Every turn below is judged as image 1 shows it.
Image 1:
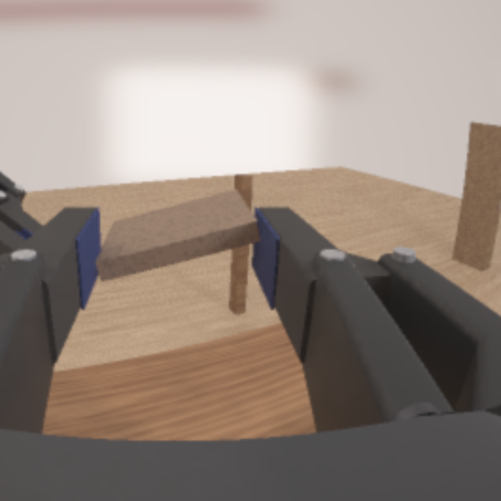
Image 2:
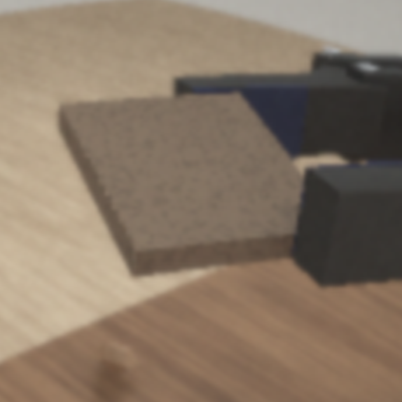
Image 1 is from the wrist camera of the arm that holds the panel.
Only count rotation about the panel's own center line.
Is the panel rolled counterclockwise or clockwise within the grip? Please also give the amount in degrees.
counterclockwise, 15°
